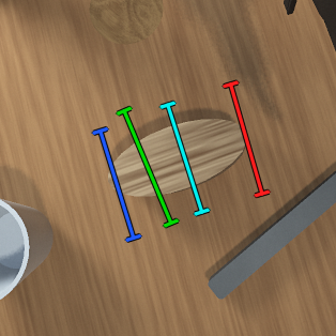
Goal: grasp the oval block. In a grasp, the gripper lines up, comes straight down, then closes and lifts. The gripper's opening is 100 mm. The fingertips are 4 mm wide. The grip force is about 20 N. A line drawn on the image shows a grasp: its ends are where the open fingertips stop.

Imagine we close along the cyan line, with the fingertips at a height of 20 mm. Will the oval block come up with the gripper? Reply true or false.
true
